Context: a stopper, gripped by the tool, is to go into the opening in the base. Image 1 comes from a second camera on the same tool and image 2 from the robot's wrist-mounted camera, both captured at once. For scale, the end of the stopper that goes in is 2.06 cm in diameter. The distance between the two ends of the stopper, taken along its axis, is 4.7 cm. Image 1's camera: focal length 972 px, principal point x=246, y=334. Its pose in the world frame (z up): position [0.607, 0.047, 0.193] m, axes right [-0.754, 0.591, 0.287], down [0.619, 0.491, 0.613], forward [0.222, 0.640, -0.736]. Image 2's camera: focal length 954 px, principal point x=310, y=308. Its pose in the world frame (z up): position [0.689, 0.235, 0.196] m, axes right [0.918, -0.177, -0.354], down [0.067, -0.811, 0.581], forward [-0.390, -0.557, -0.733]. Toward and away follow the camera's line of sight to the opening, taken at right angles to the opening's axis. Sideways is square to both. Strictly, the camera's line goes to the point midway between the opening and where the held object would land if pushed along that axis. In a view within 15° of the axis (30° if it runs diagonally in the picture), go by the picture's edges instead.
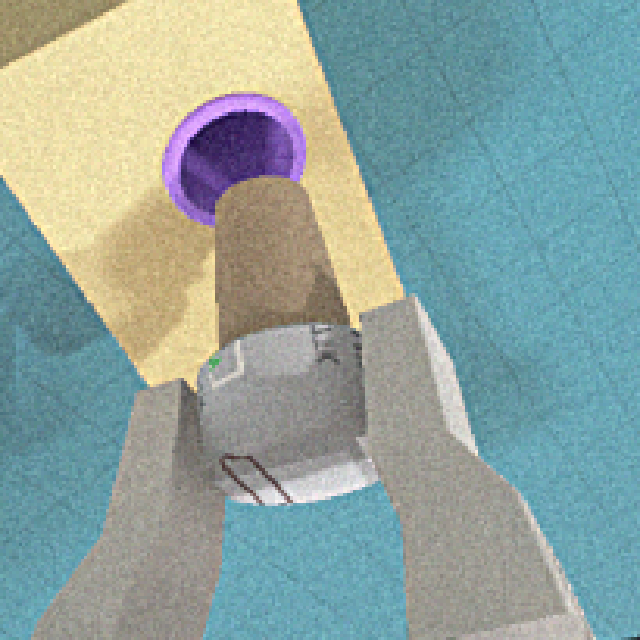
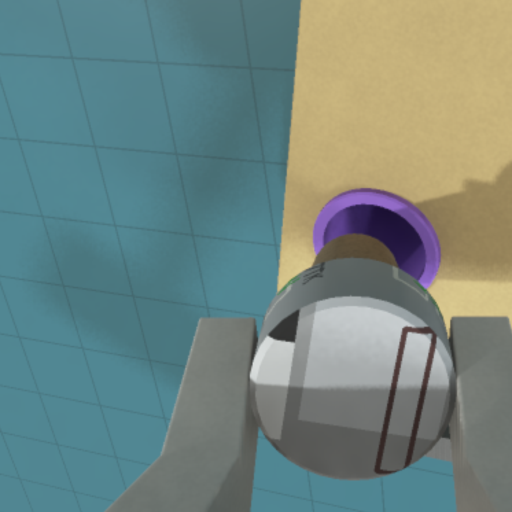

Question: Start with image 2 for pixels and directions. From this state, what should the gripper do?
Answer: Swing the stopper's tail end 10° to the left and 21° away from the viewer, pivoting on its tip. Move the stopper 0.9 mm to the right and 1.7 mm away from the viewer. Then push it straight in.
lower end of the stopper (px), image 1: x=262, y=205
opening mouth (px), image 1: x=237, y=165
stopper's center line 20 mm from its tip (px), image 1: x=279, y=309
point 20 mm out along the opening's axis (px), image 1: x=273, y=227
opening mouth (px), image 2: x=373, y=251
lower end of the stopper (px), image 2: x=354, y=274
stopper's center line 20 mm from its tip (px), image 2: x=353, y=317
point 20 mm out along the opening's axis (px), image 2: x=339, y=311
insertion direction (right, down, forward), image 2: [0.35, -0.58, 0.73]
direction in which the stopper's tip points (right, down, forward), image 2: [0.05, -0.39, 0.92]
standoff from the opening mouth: 11.0 mm
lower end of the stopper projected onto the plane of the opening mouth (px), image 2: x=373, y=242
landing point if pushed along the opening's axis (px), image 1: x=243, y=173
